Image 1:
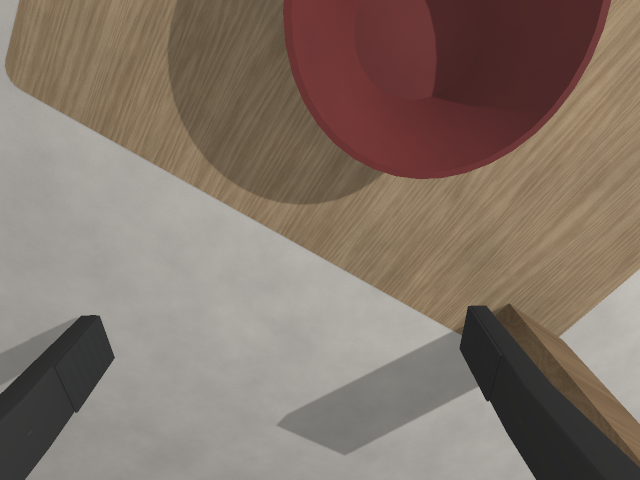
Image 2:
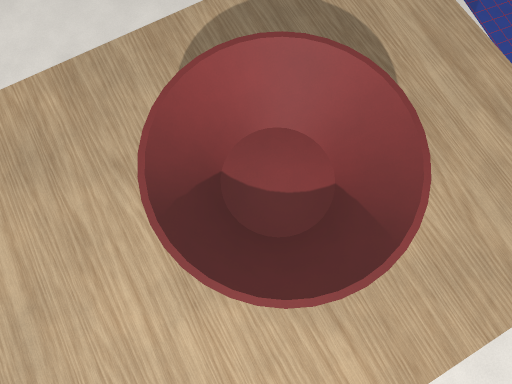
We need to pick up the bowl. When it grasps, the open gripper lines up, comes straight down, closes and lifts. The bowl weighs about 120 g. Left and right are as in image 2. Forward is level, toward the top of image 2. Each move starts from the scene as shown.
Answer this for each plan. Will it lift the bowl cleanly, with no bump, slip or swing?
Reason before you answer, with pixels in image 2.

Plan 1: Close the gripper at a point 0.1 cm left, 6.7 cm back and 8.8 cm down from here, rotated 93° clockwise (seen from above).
Open fingertips: (94, 36) and (278, 133)
Their height above the table: 5.3 cm
Way in: clear.
Between the pads: nothing. They close 0.6 cm short of it.
Answer: No.

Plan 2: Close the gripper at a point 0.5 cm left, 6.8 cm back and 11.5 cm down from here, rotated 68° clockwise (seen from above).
Open fingertips: (93, 104) and (280, 119)
Their height above the table: 2.6 cm
Way in: clear.
The fingers overlap it by 2.1 cm from their tips.
Width at the pads: 2.8 cm
Once gripped, the pads press on it about 25° from head-on.
Weight: about 120 g
Center of mass: (279, 171), 6.1 cm horizontally from the middle of where it's gripped
That's more twist than the pads can resist.
Answer: No.
